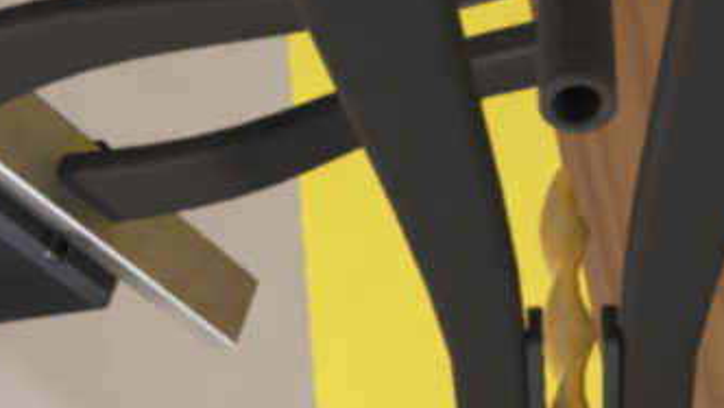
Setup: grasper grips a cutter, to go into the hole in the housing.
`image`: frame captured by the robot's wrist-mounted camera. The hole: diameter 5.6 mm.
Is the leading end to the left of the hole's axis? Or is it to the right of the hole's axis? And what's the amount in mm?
1.9 mm left
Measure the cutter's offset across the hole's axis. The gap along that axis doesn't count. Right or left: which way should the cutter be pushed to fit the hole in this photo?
It should be pushed to the right.
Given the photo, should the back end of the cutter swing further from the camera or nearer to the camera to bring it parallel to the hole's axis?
Further
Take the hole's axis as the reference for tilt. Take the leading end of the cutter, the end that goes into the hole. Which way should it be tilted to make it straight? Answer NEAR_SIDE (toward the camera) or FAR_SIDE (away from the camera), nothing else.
NEAR_SIDE
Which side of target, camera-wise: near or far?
Far.
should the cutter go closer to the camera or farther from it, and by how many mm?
closer to the camera, 2.5 mm
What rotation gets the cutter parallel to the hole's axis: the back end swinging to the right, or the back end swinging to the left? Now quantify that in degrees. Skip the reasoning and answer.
1.1 deg left
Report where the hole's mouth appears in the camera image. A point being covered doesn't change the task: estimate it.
(577, 106)
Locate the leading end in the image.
(562, 186)
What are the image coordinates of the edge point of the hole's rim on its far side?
(578, 125)
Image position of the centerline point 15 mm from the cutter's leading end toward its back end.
(567, 290)
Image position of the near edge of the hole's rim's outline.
(577, 87)
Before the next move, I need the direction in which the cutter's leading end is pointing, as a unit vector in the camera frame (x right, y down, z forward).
[0.01, -0.74, 0.67]
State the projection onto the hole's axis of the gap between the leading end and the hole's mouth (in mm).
9.7
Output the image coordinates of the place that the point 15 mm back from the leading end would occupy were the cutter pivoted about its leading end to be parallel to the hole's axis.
(564, 293)
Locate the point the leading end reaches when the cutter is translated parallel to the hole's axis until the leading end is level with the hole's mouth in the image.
(561, 123)
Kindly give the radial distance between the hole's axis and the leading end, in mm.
3.1
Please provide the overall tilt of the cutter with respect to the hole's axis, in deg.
1.9
